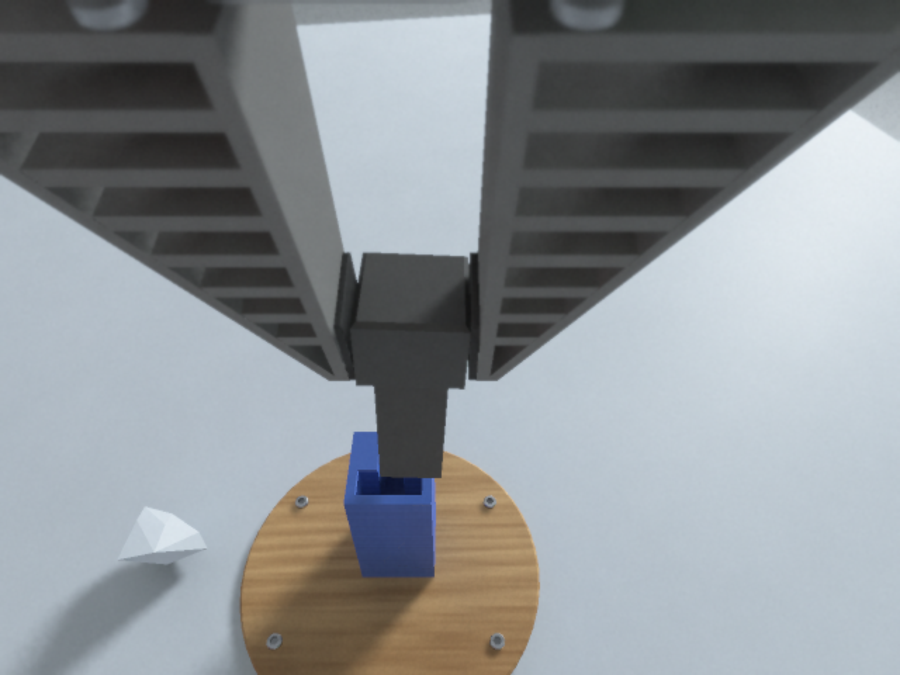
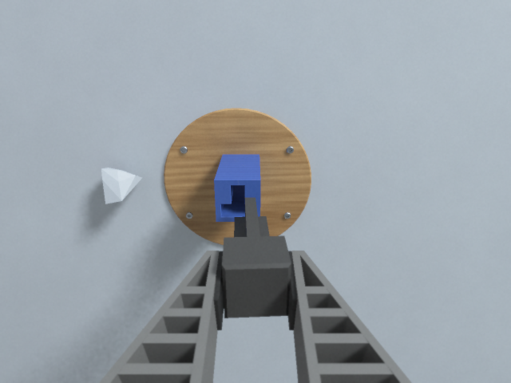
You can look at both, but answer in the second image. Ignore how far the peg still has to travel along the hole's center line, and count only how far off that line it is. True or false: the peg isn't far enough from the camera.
False
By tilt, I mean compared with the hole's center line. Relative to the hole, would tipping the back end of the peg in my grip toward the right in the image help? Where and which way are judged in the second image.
No
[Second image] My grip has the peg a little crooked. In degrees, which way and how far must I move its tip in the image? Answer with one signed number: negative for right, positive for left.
-3°
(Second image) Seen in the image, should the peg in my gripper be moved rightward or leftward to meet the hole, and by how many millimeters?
Leftward, 6 mm
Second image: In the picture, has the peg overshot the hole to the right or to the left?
It has overshot to the right.
